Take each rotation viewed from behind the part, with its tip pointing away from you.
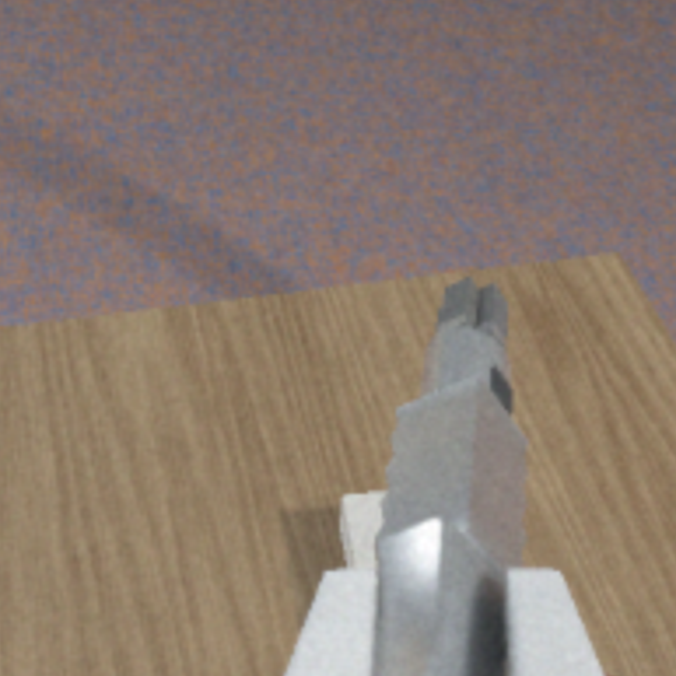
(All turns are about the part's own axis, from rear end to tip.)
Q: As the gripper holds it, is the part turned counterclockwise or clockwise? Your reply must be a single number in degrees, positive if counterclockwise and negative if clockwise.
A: 32
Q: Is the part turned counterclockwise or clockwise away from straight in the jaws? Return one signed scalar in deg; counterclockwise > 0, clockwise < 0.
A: 32
